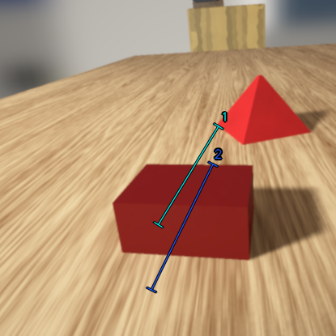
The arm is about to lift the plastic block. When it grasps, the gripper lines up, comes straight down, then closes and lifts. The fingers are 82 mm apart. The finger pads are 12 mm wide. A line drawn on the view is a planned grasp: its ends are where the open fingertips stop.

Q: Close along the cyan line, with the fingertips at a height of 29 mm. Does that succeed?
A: No.
